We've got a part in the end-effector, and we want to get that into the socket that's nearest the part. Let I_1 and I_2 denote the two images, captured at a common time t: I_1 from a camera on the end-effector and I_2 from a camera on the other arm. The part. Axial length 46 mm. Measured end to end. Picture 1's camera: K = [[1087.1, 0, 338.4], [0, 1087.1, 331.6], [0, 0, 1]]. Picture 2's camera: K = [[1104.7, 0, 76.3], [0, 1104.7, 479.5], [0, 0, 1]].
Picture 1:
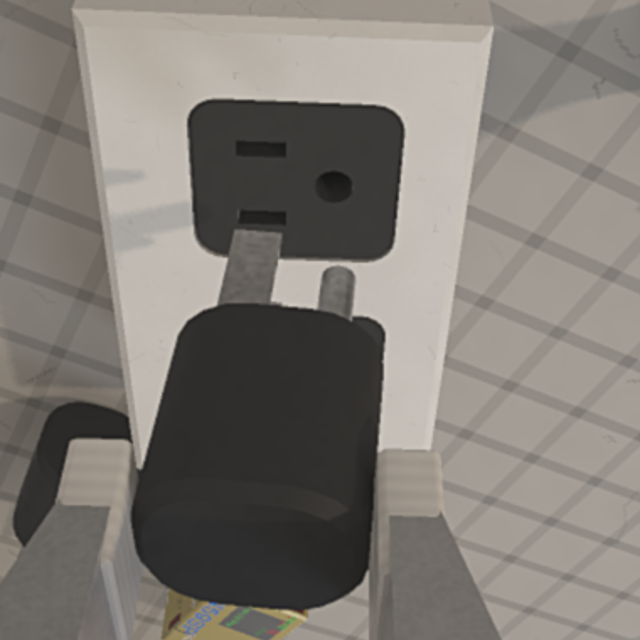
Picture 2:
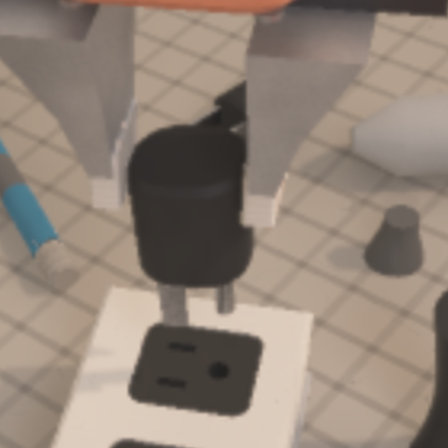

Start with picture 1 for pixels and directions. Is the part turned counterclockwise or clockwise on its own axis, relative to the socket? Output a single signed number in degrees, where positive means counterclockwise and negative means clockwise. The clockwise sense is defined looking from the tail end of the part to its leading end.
0

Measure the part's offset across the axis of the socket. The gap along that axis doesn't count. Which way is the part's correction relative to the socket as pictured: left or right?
Left

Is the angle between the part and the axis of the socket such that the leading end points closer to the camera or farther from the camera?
closer

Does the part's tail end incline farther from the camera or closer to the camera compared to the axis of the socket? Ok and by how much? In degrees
2° farther

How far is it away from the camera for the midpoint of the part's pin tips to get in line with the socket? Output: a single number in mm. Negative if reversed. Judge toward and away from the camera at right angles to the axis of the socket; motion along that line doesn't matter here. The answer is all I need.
0.9

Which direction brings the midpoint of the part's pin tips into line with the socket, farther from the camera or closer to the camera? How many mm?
0.9 mm farther
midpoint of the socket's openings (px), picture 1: (295, 185)
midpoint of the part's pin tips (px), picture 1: (296, 272)
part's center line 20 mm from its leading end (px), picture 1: (278, 379)
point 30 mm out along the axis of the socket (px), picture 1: (286, 320)
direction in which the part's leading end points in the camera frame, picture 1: [0.09, -0.71, 0.70]
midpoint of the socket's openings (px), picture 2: (196, 367)
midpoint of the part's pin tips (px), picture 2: (201, 307)
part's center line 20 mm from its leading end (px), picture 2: (196, 247)
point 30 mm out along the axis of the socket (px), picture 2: (197, 283)
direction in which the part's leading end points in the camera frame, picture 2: [0.16, 0.58, 0.80]
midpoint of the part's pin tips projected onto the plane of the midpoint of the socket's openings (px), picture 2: (200, 365)
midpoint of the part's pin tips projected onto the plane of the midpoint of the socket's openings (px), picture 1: (302, 181)

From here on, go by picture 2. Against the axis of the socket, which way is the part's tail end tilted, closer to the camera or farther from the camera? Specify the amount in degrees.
1° closer

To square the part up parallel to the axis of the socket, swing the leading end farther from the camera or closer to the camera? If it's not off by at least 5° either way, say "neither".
neither
